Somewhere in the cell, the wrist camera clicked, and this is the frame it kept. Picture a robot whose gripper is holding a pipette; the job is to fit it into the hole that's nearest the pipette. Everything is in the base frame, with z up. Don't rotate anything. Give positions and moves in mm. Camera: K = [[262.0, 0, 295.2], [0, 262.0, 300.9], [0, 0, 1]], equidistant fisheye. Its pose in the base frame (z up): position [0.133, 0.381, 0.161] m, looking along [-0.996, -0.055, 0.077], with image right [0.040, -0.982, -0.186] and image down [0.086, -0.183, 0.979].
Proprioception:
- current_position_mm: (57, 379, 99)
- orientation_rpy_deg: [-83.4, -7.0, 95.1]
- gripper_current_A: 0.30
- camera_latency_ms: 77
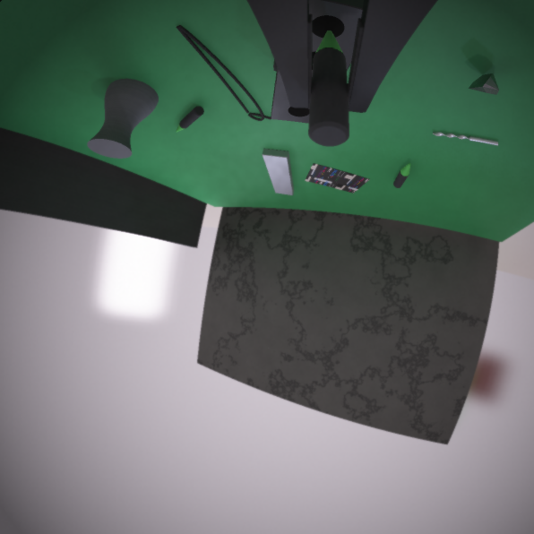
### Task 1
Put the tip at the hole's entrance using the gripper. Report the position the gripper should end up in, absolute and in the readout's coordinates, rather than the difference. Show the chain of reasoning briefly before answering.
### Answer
Now at (57, 379, 99)
Move by (2, 1, -1)
x: 57 + 2 = 59
y: 379 + 1 = 380
z: 99 - 1 = 98
Answer: (59, 380, 98)
